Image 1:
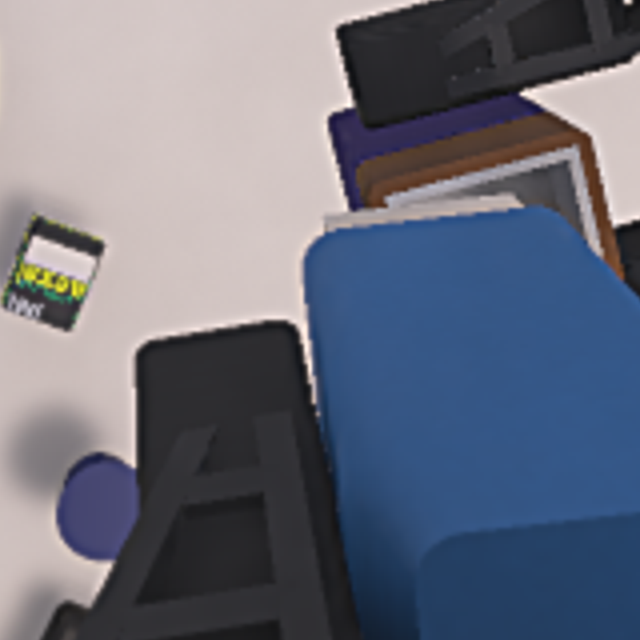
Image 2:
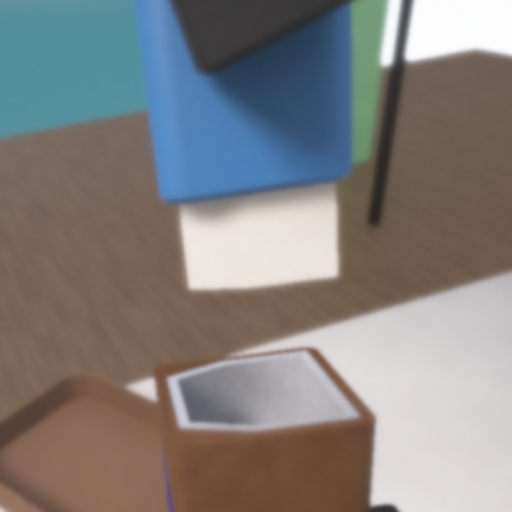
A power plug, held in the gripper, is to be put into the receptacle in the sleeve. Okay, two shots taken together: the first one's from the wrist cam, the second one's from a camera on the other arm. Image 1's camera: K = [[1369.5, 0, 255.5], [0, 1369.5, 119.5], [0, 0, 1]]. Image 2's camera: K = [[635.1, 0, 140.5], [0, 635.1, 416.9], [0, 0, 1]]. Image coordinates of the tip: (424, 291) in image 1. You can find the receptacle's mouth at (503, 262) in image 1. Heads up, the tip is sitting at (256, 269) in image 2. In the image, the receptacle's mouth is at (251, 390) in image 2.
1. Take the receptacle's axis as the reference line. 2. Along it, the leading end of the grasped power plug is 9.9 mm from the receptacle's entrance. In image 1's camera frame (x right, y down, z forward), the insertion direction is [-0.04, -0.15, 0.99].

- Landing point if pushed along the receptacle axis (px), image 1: (405, 257)
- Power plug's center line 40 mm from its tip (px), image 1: (554, 572)
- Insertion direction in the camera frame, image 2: [0.11, 0.88, 0.46]
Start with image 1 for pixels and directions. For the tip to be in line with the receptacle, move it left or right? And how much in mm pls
Right, 8.0 mm
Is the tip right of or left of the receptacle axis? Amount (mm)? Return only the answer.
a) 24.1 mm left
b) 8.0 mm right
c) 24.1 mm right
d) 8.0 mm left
d
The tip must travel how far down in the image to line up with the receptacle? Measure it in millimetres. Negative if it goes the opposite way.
0.5
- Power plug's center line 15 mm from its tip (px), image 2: (244, 107)
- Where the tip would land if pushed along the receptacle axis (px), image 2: (259, 358)
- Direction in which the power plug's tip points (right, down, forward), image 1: [-0.03, -0.20, 0.98]
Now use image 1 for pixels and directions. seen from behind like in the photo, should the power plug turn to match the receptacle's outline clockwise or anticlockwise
anticlockwise
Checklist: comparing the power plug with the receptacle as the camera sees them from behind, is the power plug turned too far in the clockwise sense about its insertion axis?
Yes
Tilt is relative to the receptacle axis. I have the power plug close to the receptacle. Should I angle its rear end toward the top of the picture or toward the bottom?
Top
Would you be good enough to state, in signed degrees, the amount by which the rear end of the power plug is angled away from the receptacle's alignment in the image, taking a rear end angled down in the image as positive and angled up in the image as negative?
+3°
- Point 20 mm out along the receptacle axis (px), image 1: (567, 338)
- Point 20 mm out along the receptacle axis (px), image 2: (244, 176)
